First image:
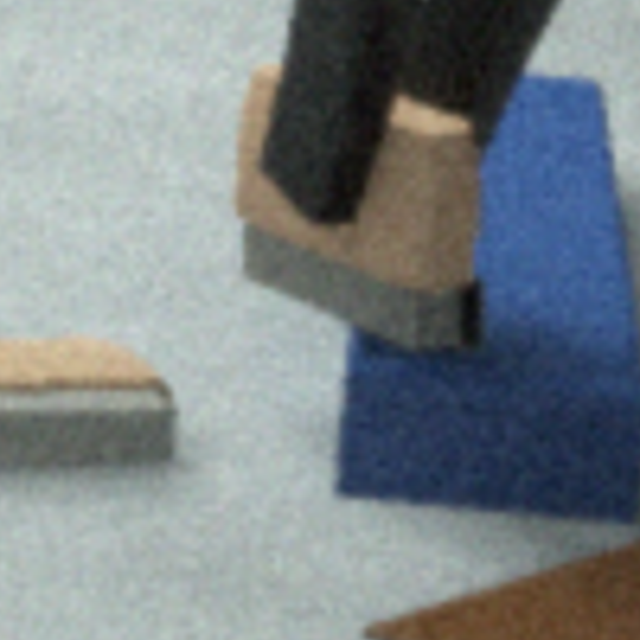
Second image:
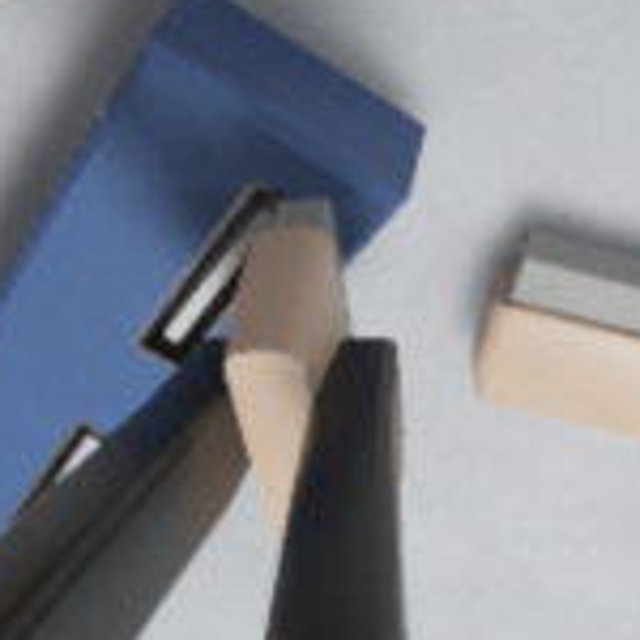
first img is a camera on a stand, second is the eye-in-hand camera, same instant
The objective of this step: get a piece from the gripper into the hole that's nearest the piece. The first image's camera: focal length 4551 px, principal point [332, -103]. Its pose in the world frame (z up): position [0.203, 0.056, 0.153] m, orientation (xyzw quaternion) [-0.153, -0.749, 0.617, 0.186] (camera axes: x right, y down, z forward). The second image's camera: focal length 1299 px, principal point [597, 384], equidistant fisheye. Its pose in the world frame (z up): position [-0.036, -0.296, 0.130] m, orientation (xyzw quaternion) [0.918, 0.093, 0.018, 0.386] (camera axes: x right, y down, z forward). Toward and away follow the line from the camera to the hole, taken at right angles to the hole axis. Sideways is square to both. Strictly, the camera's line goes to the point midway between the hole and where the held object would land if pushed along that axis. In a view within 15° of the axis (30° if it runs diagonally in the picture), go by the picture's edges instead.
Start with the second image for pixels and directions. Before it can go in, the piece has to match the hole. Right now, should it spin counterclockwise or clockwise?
clockwise

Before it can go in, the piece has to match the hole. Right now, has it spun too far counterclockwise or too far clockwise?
counterclockwise

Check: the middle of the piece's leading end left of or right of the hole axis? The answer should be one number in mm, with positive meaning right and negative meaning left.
14.1

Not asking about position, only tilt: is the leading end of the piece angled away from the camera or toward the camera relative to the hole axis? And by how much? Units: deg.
2 degrees away
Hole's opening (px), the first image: [451, 311]
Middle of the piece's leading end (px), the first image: [345, 310]
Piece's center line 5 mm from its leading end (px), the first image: [348, 270]
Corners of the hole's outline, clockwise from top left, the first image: [425, 273], [478, 278], [479, 351], [423, 345]
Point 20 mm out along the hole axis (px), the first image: [467, 151]
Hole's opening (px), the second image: [214, 283]
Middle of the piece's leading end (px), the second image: [323, 307]
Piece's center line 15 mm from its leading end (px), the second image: [304, 392]
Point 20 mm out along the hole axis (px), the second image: [173, 397]
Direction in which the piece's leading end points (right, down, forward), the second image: [0.00, -0.70, 0.71]
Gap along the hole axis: 0.5 mm
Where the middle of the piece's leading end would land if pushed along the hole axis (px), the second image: [324, 305]
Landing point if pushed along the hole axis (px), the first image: [345, 314]
